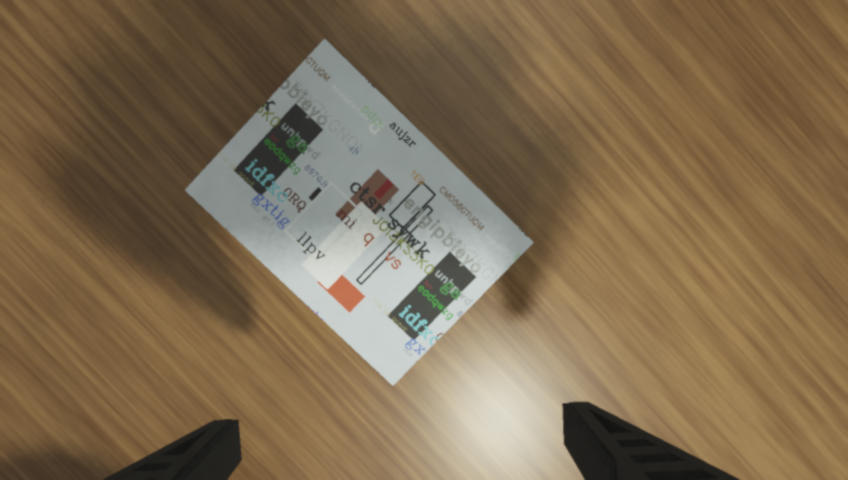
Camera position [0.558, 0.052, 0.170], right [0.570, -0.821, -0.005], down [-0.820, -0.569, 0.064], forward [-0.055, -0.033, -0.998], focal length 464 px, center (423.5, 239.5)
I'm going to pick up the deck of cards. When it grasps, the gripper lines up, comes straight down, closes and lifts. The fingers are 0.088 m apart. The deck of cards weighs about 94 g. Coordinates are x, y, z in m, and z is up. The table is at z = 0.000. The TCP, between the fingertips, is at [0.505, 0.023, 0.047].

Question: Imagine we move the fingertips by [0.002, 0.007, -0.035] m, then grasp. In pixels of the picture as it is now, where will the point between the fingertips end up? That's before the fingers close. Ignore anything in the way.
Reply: [391, 368]

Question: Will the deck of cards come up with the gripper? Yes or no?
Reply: No

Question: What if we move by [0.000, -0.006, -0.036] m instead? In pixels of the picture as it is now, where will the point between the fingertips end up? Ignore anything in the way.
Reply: [421, 392]

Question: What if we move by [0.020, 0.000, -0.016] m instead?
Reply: [441, 354]
